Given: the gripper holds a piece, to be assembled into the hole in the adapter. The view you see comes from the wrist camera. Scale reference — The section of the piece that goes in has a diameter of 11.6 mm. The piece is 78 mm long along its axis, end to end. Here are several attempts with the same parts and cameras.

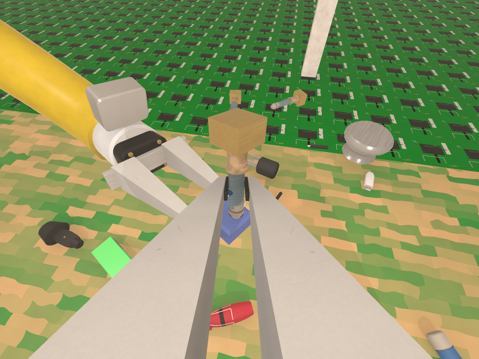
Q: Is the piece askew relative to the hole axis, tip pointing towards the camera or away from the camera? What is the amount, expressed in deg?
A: 10° towards
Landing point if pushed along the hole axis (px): [236, 216]

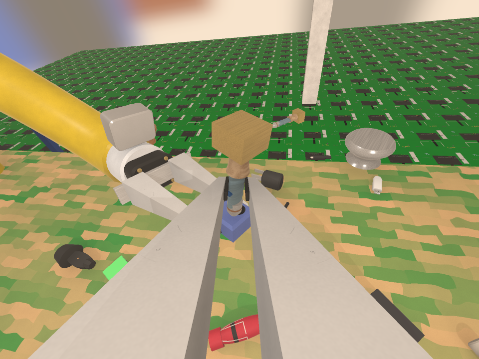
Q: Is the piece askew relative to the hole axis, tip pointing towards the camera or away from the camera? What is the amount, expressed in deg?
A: 6° away
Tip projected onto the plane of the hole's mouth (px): [233, 213]

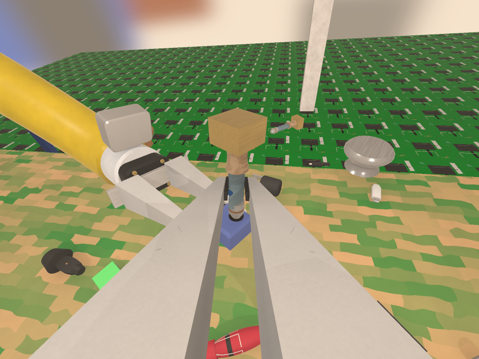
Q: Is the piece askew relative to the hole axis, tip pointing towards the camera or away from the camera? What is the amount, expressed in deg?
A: 0°
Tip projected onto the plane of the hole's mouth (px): [236, 215]

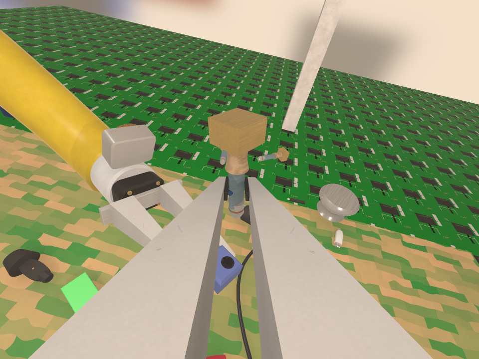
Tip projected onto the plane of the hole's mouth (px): [223, 250]

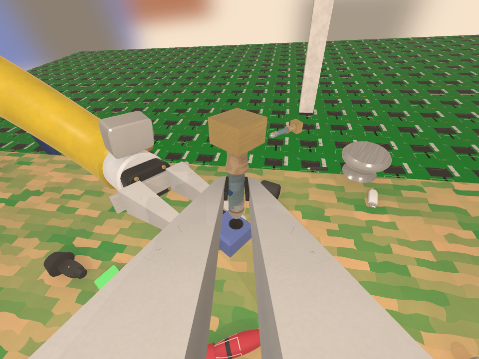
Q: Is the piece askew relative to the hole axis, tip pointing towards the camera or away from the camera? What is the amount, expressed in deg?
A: 0°
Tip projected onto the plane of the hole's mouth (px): [236, 223]

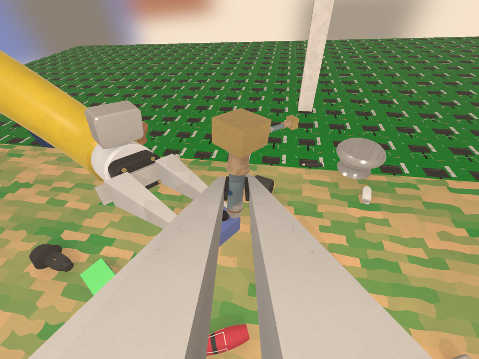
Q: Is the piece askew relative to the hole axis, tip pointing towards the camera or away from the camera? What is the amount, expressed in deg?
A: 1° away
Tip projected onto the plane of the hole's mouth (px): [234, 215]

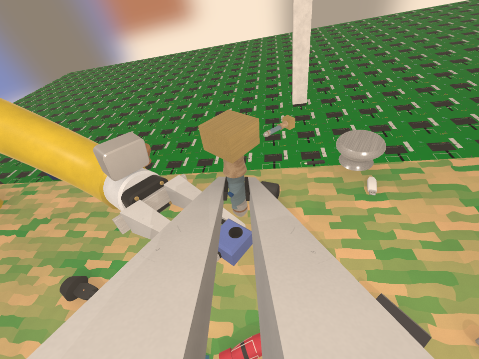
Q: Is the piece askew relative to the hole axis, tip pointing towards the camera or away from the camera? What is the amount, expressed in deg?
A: 5° away
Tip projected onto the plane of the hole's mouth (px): [242, 228]

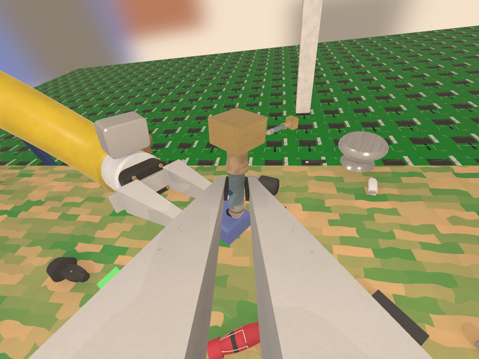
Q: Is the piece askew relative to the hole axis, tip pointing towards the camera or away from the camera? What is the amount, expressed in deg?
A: 2° away
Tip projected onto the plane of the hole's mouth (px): [236, 216]
